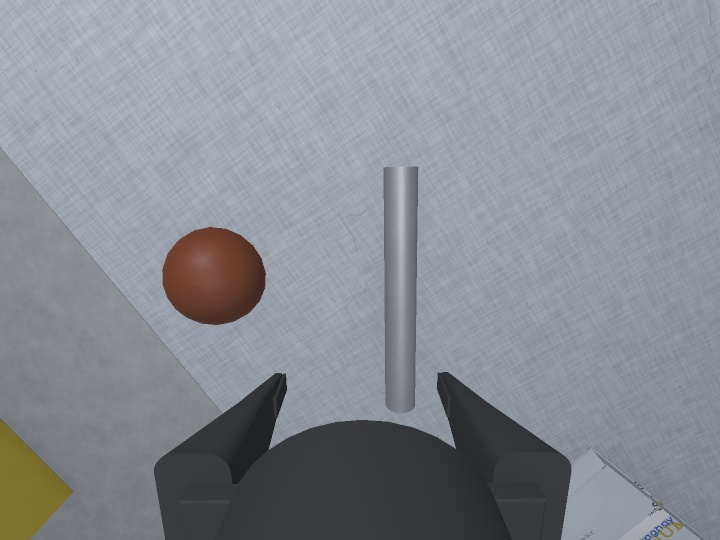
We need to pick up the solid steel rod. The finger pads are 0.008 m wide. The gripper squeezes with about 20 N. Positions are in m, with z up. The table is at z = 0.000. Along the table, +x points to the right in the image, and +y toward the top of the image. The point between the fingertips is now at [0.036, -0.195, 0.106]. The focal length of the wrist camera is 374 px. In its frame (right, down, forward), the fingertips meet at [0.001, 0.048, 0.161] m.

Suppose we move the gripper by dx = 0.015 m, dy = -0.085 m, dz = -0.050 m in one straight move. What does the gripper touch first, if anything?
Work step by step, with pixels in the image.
Path of the gripper's tip: [361, 381] to [385, 461]
Height above the table: 0.106 m to 0.056 m
Nothing is in the way.
Answer: Nothing

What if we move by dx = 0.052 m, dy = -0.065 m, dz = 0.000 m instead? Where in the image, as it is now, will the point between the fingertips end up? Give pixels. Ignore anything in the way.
[470, 505]

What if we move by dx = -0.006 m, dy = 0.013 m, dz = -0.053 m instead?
[350, 309]

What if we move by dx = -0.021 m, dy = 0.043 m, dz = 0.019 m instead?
[301, 301]

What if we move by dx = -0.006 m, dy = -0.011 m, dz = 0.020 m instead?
[347, 432]
